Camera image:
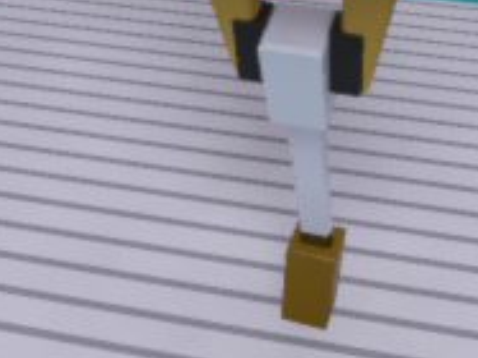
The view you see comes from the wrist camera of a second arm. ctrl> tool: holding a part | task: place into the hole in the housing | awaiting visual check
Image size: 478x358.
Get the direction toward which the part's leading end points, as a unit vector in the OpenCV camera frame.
[0.12, 0.49, 0.86]
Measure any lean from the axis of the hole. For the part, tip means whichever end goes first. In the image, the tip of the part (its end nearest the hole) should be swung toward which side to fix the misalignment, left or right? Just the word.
left
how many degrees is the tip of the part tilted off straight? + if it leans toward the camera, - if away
-19°
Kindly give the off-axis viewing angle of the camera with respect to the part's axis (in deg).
29
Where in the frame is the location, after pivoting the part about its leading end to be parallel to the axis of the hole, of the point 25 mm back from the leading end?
[323, 164]
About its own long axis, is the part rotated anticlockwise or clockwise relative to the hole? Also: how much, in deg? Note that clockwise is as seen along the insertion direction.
Can't tell exactly from this view: probably between 14° clockwise and 15° anticlockwise. I'd look again from closer, or from another side.
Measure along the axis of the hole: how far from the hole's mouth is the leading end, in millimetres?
4.5 mm
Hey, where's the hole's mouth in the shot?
[316, 238]
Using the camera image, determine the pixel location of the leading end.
[316, 226]
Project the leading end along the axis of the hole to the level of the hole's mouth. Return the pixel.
[315, 236]
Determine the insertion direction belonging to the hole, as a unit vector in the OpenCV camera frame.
[-0.02, 0.74, 0.67]
